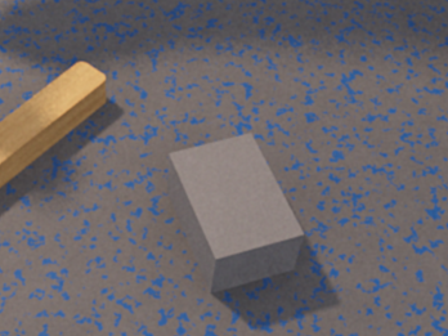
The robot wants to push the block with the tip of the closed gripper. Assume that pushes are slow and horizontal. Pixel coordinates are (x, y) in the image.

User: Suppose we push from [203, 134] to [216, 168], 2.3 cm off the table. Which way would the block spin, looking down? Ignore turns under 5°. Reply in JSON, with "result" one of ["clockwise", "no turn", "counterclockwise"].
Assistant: {"result": "no turn"}
